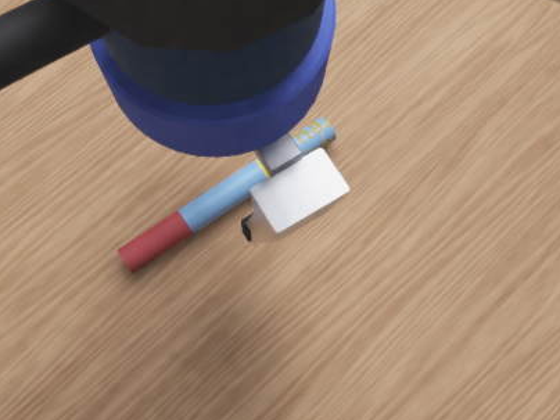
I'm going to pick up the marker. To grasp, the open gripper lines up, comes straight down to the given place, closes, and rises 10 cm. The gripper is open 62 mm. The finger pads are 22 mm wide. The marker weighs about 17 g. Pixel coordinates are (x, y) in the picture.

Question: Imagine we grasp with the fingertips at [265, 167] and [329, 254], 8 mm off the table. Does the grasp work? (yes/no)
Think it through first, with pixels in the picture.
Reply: Way in: a finger hits the marker at [248, 173].
Answer: no
